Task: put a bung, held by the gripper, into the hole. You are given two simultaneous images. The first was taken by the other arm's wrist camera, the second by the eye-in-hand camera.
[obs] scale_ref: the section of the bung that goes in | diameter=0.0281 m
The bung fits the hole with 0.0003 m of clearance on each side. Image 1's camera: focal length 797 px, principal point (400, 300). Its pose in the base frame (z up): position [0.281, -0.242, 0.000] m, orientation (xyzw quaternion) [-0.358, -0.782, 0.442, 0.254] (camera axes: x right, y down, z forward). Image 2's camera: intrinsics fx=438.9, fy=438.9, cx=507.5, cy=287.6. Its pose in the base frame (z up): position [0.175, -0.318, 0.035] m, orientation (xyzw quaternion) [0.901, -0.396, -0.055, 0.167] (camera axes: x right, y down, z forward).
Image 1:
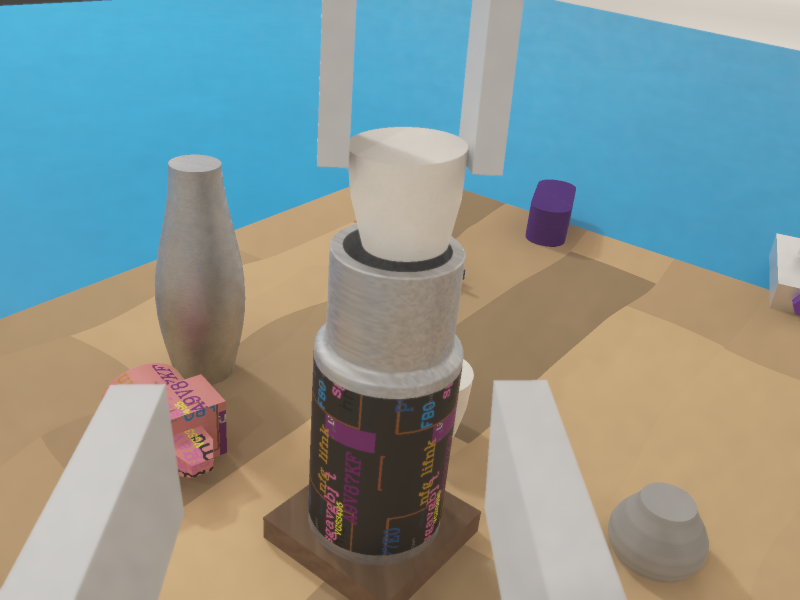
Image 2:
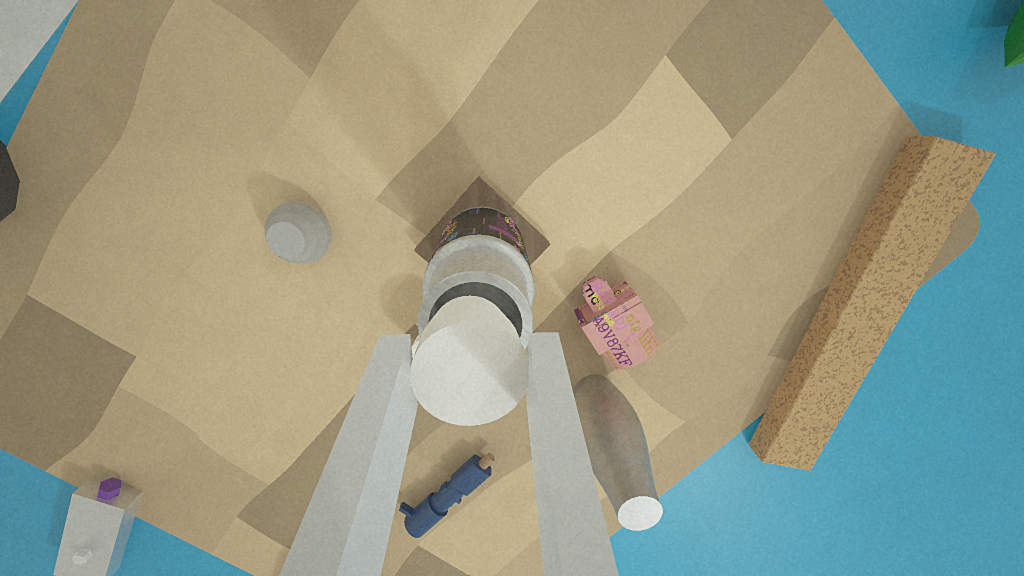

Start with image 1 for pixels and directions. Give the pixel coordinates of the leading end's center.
(405, 242)

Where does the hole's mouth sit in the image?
(397, 246)

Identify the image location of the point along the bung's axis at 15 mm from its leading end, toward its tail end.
(406, 188)

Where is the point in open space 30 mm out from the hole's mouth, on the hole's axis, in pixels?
(407, 134)

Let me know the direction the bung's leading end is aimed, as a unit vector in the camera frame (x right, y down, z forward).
[-0.02, 0.88, 0.48]

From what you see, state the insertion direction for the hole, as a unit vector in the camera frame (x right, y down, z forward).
[-0.08, 0.87, 0.48]

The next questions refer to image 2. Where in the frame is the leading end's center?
(469, 330)

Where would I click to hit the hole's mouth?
(475, 326)

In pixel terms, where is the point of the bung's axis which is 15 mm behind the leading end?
(470, 354)

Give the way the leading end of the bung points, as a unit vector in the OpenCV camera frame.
[-0.10, -0.35, 0.93]

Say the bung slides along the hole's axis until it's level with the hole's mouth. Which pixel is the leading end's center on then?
(469, 328)

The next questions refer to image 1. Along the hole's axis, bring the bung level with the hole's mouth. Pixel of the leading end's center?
(404, 245)

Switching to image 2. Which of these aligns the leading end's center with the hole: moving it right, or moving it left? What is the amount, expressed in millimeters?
1.8 mm right

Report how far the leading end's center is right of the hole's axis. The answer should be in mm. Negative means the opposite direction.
-1.8

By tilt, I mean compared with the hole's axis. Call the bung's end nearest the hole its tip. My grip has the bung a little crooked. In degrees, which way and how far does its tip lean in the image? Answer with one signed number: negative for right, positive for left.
4°

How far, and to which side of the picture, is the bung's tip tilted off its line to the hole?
4° to the left

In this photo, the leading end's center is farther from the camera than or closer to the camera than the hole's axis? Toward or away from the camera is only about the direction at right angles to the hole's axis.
Farther
